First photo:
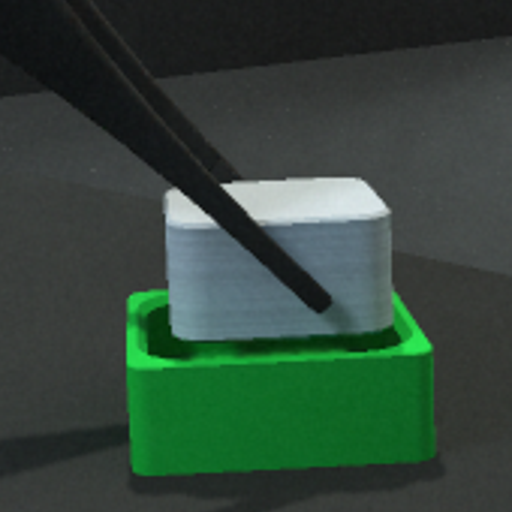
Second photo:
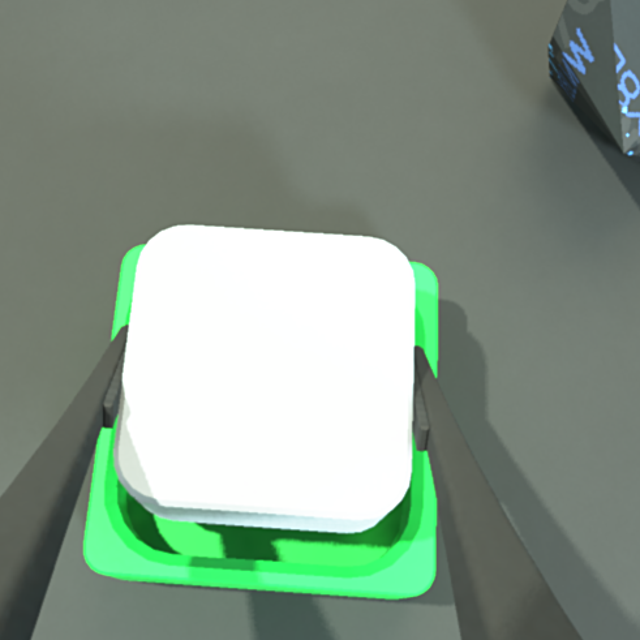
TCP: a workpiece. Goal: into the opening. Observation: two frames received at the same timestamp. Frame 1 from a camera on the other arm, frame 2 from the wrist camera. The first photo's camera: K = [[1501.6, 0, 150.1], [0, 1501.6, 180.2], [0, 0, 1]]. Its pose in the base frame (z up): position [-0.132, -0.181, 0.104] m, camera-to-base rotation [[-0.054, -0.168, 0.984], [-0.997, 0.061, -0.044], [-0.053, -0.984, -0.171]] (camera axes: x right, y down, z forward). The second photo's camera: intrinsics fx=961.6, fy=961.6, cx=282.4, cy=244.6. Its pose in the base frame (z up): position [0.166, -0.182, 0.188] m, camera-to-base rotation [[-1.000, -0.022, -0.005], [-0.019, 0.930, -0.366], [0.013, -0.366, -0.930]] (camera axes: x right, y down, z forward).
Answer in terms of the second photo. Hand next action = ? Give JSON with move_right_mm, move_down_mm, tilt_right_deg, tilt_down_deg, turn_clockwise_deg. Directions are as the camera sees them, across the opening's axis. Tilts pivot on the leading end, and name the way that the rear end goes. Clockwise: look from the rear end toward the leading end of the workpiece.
{"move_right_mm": 0.1, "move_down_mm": 1.7, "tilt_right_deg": 0, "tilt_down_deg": 0, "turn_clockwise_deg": 0}
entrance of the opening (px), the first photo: (268, 319)
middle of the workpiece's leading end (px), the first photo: (276, 311)
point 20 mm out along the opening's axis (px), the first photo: (264, 224)
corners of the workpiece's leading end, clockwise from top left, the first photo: (172, 292), (362, 281), (394, 333), (176, 345)
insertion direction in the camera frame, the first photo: [0.05, 0.98, 0.17]
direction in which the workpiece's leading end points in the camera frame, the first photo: [0.05, 0.98, 0.17]
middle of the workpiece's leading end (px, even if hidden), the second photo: (269, 397)
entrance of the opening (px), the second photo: (269, 408)
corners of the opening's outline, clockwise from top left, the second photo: (143, 263), (416, 282), (411, 570), (106, 549)
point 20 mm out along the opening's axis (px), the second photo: (269, 381)
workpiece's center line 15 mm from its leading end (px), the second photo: (269, 376)
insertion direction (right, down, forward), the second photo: [-0.01, 0.37, 0.93]
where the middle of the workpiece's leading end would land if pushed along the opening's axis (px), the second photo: (269, 398)
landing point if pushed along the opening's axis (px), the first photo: (276, 318)
